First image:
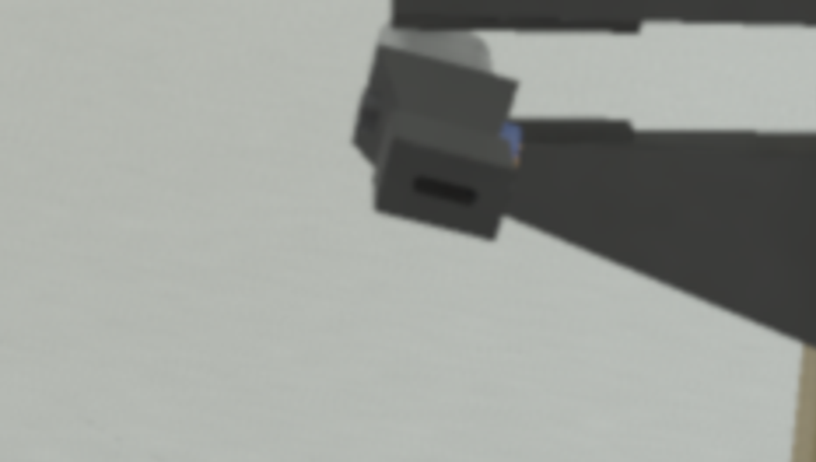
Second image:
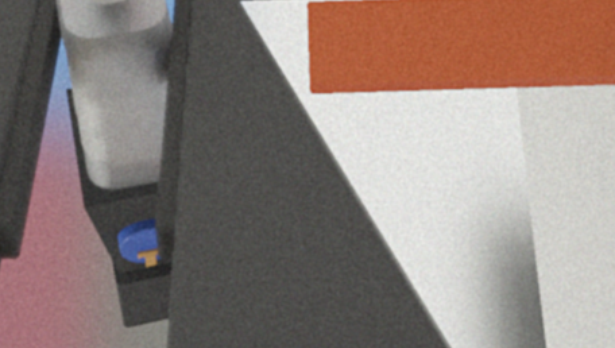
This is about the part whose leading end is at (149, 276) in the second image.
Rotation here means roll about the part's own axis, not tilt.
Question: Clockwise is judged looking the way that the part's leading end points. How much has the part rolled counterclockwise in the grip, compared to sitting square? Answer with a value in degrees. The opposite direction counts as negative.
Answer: 14
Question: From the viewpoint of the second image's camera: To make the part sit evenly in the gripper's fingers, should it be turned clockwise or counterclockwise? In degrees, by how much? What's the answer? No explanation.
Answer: 14 degrees clockwise
